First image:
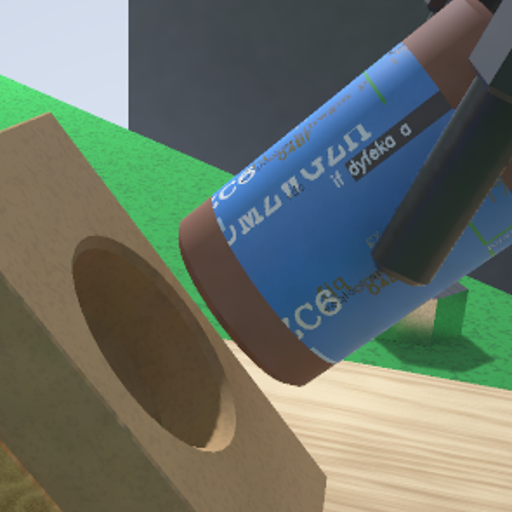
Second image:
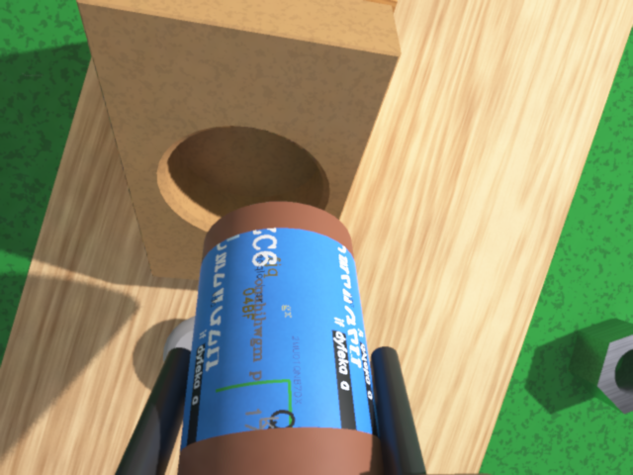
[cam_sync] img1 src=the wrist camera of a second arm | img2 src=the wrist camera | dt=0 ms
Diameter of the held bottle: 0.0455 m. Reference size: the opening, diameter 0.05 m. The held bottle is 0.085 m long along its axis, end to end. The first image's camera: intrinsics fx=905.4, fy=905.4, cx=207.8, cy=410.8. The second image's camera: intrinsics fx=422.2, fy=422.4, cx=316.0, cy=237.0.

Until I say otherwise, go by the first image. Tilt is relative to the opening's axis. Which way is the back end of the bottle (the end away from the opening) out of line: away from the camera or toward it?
Away from the camera
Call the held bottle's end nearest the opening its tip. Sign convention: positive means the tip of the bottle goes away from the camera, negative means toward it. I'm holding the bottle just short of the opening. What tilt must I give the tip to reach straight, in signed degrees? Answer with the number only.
3
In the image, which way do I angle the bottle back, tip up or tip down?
Tip up
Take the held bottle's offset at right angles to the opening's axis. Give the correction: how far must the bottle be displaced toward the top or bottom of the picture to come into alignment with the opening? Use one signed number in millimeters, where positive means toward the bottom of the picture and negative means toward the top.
-3.3 mm
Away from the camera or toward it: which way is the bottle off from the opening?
away
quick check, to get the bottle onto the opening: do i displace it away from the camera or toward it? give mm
toward the camera, 12.8 mm
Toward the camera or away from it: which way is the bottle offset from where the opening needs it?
Away
